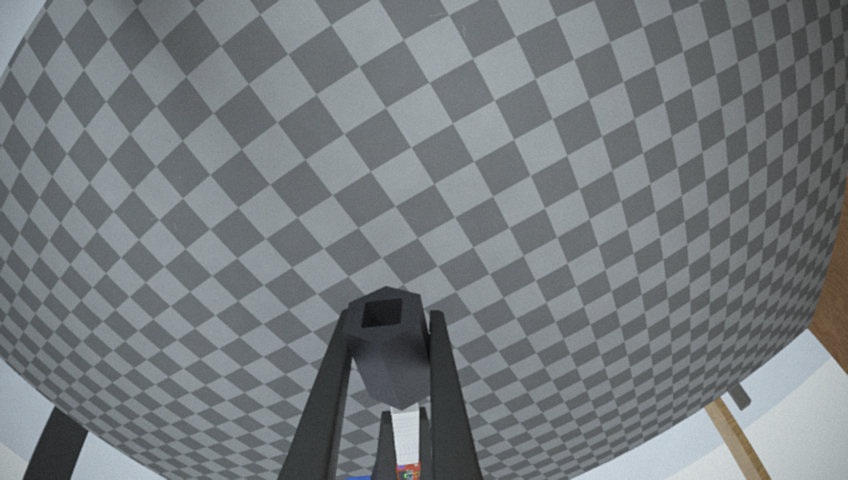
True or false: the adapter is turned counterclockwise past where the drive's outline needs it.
False
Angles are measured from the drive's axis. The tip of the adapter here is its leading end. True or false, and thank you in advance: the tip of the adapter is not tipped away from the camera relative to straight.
True
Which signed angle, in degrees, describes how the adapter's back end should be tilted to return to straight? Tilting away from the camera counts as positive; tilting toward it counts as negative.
-5°
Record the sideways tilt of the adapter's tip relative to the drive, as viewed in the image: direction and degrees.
Right, 10°
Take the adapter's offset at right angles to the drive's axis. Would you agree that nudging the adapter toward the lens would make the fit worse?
Yes
